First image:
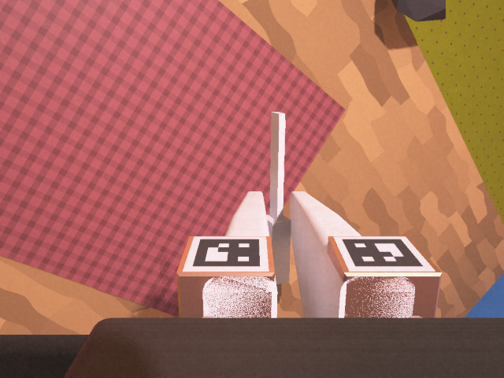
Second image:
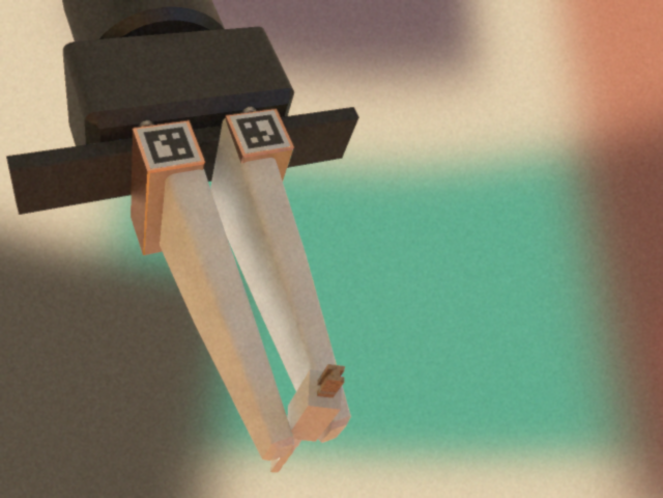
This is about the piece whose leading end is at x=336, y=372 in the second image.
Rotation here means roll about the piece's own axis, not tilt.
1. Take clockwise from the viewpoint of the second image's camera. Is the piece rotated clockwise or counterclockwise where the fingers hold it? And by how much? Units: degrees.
Clockwise, 25°
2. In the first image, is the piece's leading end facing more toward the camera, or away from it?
Away
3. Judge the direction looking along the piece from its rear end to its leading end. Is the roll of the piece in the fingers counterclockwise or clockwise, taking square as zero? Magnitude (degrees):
Counterclockwise, 25°
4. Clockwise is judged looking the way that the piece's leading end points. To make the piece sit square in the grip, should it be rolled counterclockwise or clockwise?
Clockwise
